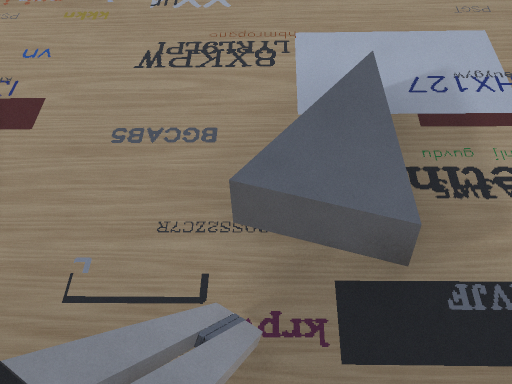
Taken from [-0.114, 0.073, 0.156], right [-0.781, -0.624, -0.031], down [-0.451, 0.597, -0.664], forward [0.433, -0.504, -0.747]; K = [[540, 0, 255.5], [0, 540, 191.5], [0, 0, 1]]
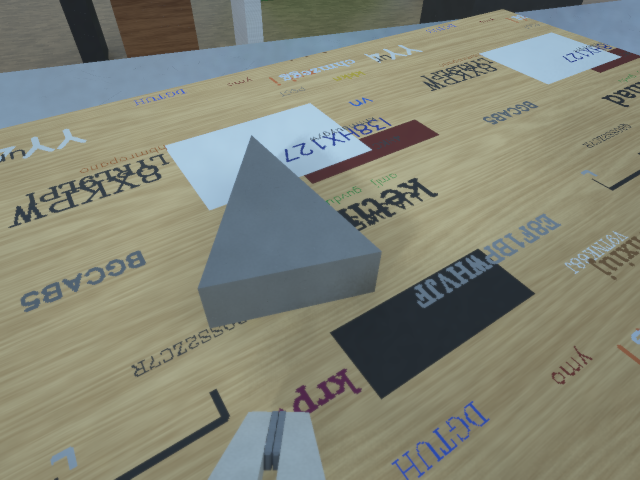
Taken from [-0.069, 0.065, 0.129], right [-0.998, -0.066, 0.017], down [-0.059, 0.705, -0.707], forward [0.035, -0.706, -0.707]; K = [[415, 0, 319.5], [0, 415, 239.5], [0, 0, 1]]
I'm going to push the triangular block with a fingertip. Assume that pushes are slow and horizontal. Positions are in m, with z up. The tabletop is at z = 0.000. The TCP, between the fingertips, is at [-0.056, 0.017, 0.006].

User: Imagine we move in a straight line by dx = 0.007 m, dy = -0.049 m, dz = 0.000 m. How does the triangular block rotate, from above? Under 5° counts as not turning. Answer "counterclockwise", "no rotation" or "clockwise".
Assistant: no rotation
